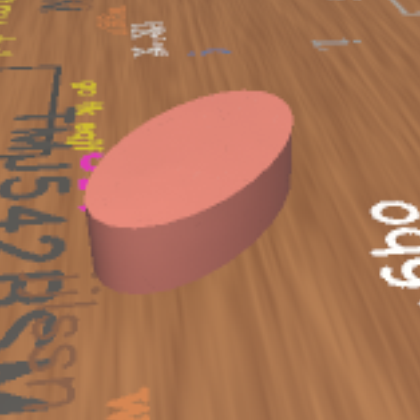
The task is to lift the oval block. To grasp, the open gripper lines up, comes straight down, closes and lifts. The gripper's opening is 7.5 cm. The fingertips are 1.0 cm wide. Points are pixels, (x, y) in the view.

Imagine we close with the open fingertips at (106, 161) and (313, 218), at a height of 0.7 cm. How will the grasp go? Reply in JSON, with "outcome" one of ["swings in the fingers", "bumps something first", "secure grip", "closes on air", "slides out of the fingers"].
{"outcome": "secure grip"}
